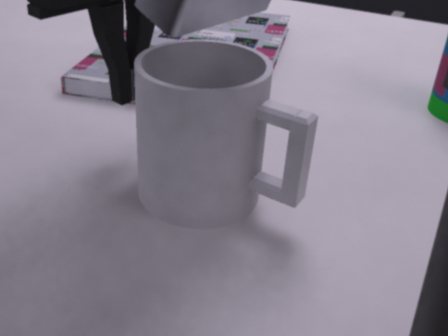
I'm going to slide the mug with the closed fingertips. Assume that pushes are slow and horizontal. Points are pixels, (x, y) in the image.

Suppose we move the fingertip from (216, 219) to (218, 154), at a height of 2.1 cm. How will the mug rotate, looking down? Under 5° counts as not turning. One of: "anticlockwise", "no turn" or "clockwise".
anticlockwise
